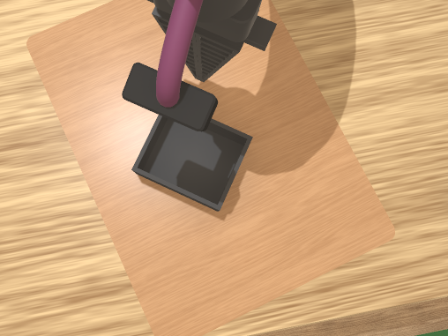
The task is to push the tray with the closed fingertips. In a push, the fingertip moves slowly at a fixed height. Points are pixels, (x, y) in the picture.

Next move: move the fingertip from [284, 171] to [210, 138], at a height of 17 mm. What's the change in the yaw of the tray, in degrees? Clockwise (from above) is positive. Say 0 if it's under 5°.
-19
